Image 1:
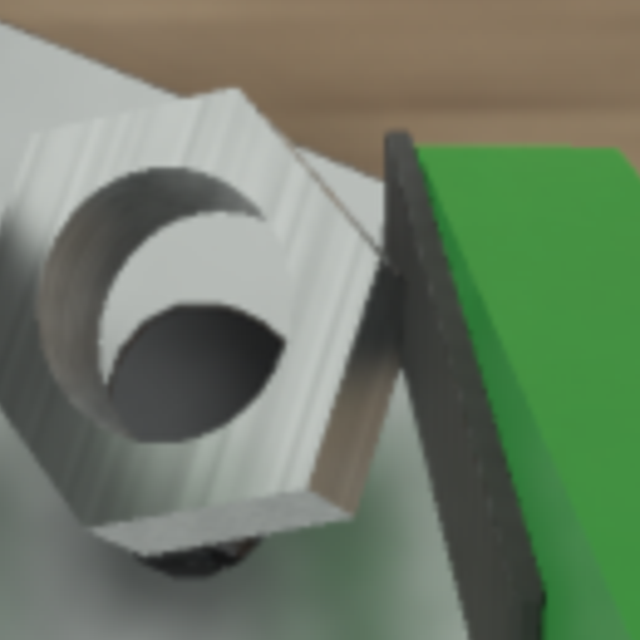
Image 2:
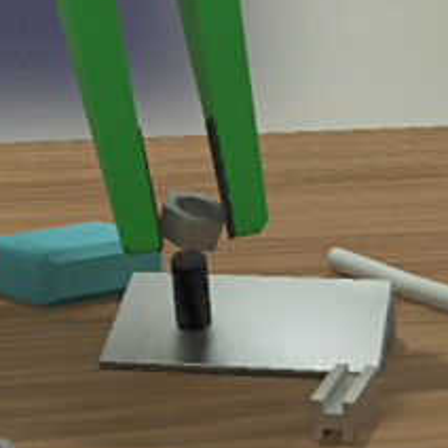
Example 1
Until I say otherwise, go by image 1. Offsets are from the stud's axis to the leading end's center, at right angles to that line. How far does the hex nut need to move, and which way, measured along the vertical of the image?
1.2 mm toward the bottom
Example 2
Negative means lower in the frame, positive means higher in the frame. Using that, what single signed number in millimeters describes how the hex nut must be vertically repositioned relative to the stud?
-1.2 mm
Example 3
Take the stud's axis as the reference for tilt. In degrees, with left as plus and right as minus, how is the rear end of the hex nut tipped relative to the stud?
+19°
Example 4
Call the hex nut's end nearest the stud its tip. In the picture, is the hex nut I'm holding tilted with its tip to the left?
No
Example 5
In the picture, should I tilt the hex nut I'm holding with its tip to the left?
Yes
